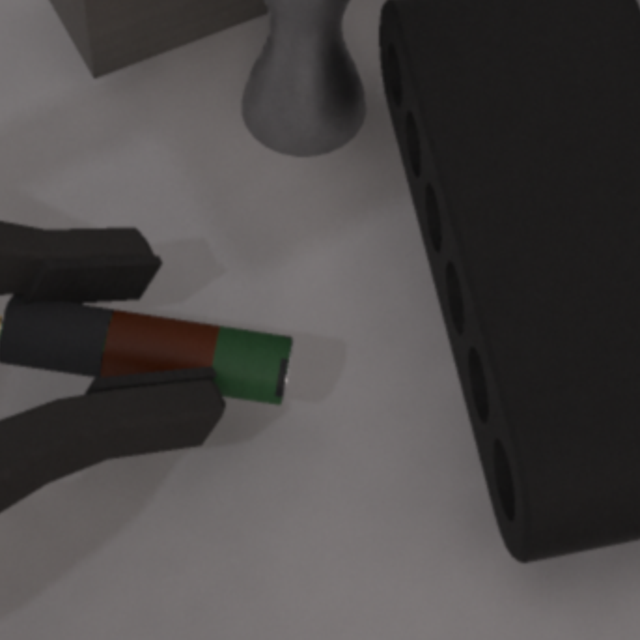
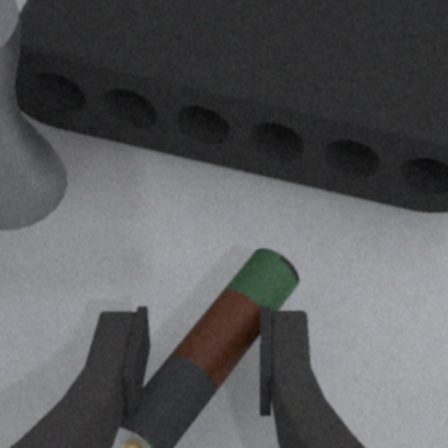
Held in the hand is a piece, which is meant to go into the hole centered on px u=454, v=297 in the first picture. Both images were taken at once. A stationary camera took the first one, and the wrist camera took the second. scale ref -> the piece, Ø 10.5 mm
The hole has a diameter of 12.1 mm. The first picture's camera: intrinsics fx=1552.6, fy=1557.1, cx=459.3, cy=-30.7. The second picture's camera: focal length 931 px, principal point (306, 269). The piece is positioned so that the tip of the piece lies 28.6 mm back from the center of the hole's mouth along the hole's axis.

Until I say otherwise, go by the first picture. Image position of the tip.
(288, 371)
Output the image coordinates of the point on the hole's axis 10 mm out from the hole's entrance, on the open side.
(394, 307)
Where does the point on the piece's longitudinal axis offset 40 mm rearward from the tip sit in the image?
(31, 332)
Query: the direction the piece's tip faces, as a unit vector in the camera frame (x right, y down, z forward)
[0.98, 0.17, 0.07]
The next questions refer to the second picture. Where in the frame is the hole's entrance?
(276, 142)
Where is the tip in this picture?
(277, 267)
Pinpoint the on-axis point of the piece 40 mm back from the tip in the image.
(150, 427)
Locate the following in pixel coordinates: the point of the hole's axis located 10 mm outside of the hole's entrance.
(264, 180)
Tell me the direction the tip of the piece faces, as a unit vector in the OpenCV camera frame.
[0.52, -0.68, 0.52]
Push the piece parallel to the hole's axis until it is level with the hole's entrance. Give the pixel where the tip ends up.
(313, 152)
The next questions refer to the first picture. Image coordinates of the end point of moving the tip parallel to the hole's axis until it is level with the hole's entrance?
(465, 341)
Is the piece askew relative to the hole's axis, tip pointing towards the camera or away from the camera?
towards
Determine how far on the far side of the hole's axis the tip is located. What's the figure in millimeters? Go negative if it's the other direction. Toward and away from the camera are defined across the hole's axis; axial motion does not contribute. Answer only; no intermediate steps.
-3.4
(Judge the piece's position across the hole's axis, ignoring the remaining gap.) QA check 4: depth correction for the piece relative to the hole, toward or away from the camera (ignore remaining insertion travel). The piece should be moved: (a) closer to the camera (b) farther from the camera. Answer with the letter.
b
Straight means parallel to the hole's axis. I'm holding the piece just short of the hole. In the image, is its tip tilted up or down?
Down
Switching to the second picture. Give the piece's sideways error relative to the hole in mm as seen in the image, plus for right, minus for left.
+7.7 mm
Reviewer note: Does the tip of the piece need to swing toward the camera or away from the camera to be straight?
The tip needs to swing 2° toward the camera.
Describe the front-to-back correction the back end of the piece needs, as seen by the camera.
Leaning away from the camera
